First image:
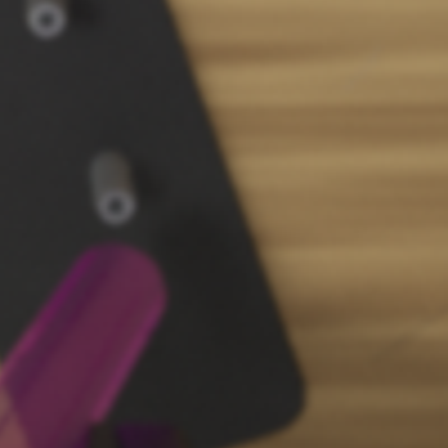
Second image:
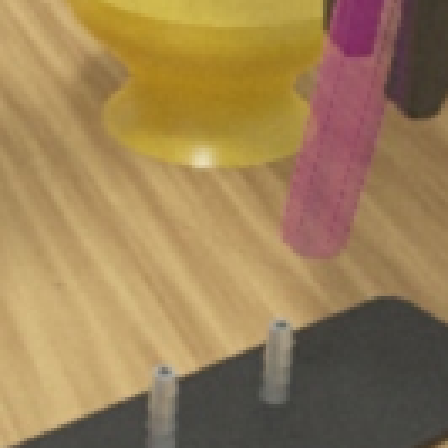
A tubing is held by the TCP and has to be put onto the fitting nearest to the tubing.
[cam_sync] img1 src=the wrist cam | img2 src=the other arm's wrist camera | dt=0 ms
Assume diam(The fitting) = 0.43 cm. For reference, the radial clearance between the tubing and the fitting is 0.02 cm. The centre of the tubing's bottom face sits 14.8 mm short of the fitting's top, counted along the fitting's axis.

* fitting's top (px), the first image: [116, 206]
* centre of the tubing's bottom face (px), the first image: [118, 289]
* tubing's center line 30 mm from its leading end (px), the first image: [39, 414]
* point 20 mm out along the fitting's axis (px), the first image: [127, 275]
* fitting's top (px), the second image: [281, 324]
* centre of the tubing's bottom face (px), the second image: [313, 237]
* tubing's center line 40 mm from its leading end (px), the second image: [371, 18]
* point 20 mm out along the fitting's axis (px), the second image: [292, 206]
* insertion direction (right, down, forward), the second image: [-0.02, 0.86, 0.52]
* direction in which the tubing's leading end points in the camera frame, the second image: [-0.09, 0.68, 0.73]
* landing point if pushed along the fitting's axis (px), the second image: [304, 323]
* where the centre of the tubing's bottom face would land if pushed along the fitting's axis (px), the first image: [110, 237]

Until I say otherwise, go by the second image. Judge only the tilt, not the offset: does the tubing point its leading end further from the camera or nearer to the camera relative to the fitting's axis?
further

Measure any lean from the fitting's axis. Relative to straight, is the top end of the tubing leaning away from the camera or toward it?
It leans 15 degrees toward the camera.

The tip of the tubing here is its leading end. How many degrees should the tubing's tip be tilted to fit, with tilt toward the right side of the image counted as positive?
6°

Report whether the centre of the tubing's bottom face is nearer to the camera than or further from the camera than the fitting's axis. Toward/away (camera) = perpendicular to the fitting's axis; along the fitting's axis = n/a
further

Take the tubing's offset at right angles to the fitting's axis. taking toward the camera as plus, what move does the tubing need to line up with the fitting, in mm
+1 mm
